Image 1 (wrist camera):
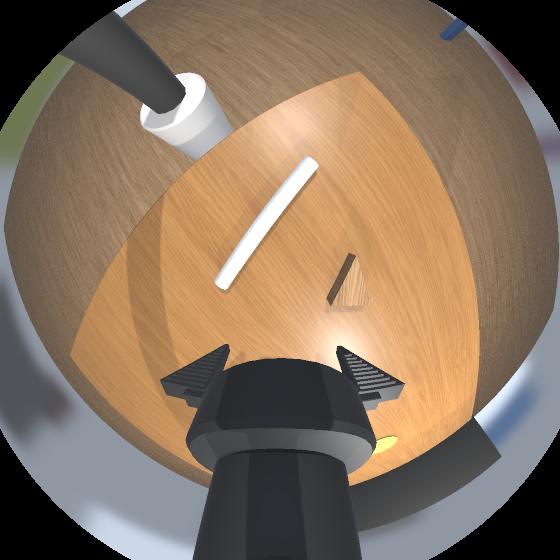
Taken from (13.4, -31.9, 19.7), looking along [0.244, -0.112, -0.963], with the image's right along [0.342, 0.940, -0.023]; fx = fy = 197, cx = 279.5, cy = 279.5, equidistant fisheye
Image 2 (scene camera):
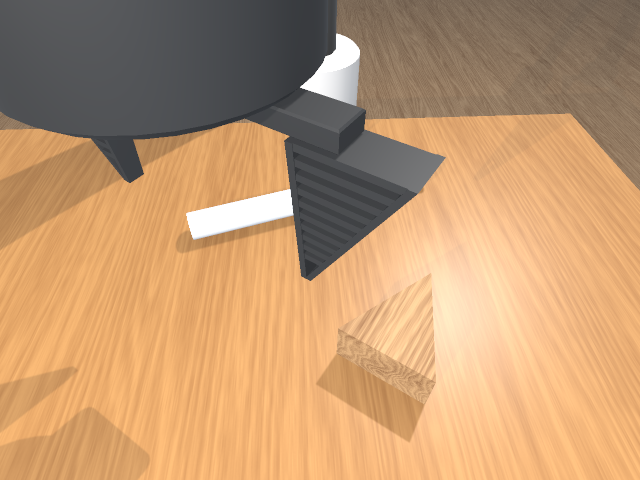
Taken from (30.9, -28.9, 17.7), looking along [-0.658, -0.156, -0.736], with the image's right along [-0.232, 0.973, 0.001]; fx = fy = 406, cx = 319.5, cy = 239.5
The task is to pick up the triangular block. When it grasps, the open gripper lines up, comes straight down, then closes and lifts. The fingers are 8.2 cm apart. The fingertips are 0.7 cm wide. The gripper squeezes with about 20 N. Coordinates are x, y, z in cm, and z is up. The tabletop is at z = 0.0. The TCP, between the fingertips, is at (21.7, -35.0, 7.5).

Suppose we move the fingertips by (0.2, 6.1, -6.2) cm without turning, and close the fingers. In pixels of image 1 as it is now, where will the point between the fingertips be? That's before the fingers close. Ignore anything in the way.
(340, 297)

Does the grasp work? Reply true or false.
true

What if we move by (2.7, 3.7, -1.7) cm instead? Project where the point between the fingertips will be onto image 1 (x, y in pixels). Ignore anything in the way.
(333, 349)

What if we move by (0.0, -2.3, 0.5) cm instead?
(254, 361)

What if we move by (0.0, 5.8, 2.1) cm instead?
(366, 341)

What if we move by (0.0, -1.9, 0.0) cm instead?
(260, 356)
